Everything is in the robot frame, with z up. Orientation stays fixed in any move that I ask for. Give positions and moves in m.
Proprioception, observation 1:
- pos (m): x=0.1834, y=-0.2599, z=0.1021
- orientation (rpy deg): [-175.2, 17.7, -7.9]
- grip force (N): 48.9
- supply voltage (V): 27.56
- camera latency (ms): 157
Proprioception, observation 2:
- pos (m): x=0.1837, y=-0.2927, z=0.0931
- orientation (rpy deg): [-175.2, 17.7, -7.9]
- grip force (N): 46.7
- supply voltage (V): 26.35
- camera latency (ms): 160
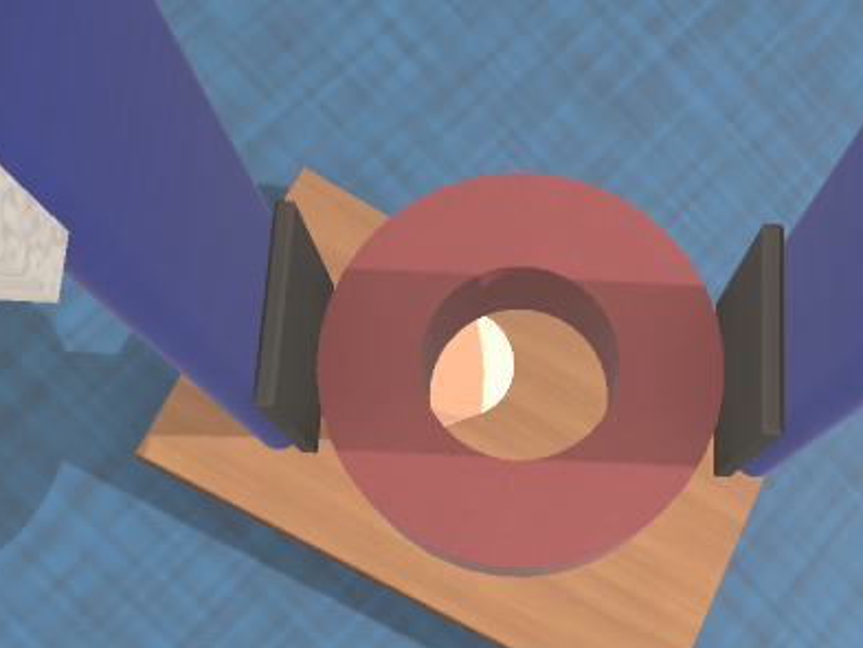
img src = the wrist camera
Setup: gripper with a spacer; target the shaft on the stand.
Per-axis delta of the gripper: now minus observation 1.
x=0.0003, y=-0.0328, z=-0.0090
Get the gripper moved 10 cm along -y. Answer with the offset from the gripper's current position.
x=0.0000, y=-0.1000, z=0.0000
